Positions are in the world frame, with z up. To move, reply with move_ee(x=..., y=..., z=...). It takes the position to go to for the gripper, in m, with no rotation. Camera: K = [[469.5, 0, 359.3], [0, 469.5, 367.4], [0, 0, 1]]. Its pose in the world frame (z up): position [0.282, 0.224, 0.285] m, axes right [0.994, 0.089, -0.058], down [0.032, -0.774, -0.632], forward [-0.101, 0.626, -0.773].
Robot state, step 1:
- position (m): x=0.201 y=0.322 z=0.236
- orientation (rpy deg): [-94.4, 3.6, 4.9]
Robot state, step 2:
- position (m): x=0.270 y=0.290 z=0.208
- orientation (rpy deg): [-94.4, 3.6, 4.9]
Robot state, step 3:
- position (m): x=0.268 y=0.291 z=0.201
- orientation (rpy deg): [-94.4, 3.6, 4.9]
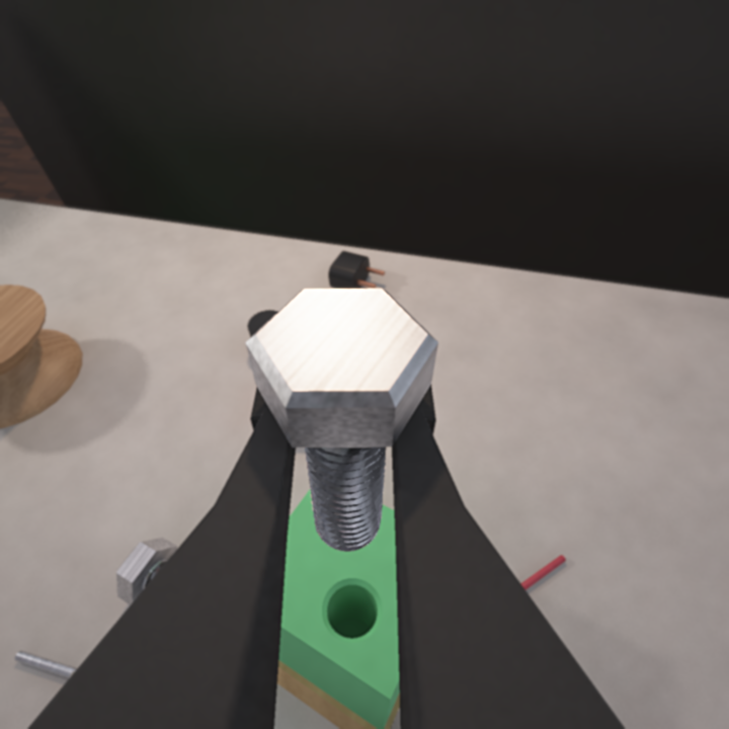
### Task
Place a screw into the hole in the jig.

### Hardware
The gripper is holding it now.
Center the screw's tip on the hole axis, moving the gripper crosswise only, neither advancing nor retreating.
move_ee(x=0.269, y=0.294, z=0.201)

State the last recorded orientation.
[-94.4, 3.6, 4.9]

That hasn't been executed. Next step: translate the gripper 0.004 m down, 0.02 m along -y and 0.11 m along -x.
move_ee(x=0.158, y=0.271, z=0.197)

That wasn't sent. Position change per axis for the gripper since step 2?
x=-0.002 y=0.001 z=-0.007
